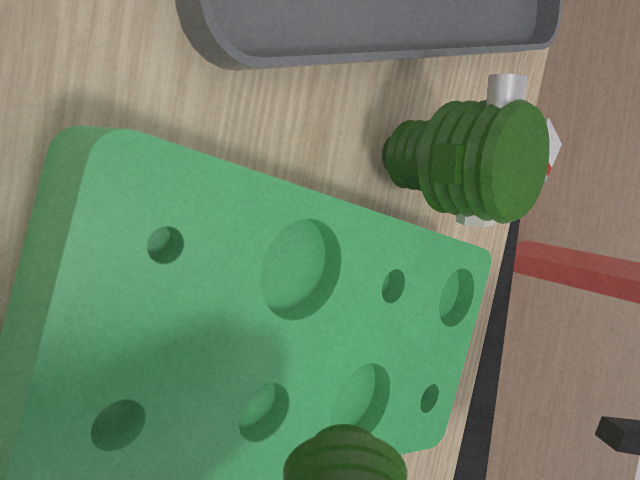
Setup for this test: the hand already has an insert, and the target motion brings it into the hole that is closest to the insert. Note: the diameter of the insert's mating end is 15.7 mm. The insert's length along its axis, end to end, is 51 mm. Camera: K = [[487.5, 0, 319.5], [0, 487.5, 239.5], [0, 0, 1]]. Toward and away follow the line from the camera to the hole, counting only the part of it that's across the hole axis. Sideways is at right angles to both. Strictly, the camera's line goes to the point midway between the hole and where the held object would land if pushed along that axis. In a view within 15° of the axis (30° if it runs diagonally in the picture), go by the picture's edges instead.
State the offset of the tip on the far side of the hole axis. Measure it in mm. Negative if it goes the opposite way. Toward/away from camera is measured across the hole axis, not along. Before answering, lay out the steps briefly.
Tip at (344, 449), hole at (265, 412)
Gap along the axis ≈ 30.0 mm
Pushed straight in, it lands at (265, 391)
Its miss has a component of 12.5 px nearer to the camera
Scale that way ≈ 2.65 px/mm
Offset = 12.5 / 2.65 = 4.7 mm
Answer: -4.7
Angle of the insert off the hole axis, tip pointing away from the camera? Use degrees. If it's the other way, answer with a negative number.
22
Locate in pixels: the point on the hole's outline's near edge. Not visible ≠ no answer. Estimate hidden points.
(247, 399)
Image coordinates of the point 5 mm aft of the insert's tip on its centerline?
(344, 468)
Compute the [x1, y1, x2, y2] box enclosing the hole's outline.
[239, 383, 289, 442]
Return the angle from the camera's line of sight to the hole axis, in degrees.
46
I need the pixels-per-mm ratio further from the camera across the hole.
2.6
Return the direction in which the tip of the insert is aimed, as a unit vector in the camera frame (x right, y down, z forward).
[0.03, -0.44, 0.90]
